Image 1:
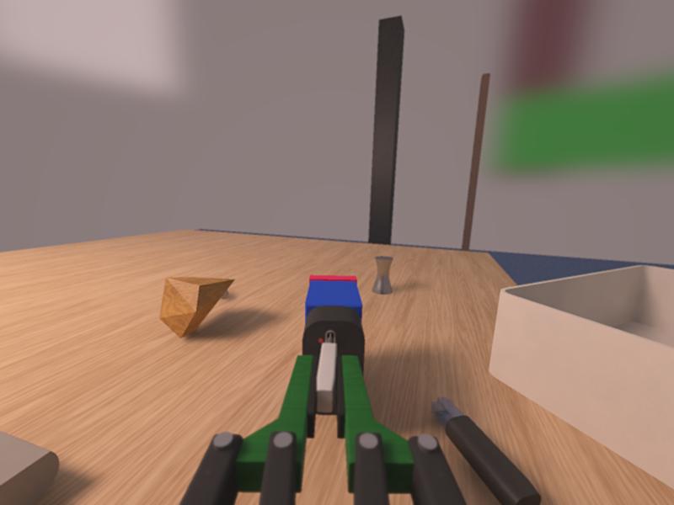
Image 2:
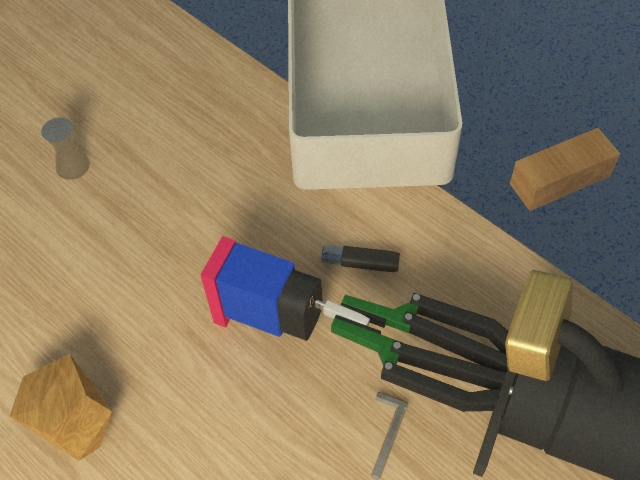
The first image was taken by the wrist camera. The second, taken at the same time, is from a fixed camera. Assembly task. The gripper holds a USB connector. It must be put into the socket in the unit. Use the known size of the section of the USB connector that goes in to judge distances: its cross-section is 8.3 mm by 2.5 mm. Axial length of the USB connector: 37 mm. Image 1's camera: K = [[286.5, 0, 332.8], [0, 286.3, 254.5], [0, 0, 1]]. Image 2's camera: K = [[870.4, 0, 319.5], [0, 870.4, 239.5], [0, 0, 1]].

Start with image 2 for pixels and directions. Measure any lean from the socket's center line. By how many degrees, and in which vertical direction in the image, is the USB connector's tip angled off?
2° up
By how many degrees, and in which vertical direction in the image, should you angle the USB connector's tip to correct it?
2° down
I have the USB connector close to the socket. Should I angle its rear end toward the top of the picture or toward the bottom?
Top
